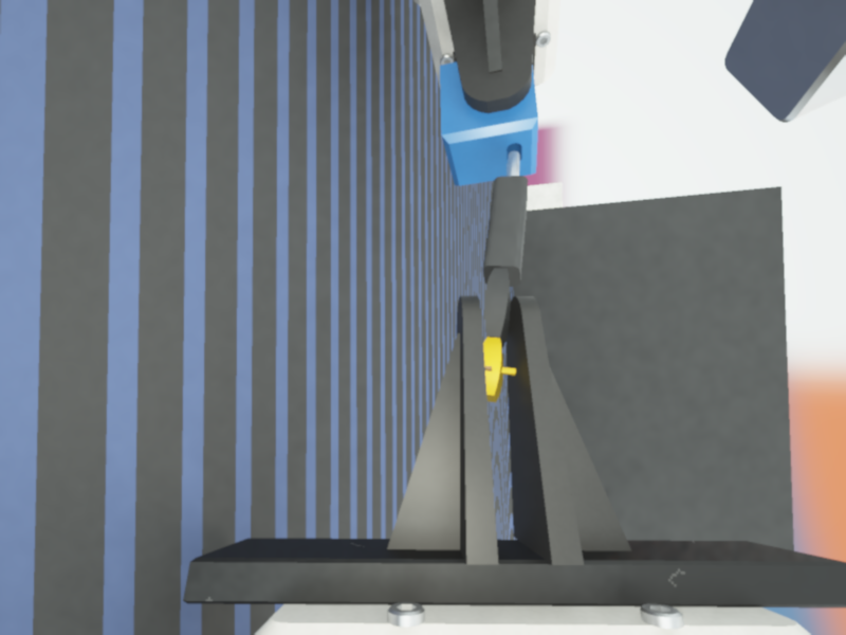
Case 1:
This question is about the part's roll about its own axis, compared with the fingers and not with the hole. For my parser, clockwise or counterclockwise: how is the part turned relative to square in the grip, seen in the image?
counterclockwise

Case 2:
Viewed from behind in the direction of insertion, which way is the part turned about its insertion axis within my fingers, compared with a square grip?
Anticlockwise

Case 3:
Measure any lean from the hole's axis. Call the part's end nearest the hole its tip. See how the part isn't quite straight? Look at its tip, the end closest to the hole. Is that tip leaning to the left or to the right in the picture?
Right

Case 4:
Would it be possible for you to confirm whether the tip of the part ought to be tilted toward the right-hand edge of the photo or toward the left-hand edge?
It ought to be tilted toward the left-hand edge.

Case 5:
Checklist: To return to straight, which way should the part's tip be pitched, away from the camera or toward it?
The tip should be pitched 7° toward the camera.

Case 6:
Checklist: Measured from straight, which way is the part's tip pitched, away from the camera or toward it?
The tip is pitched 7° away from the camera.

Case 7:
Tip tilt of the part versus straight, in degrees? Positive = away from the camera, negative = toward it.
+7°
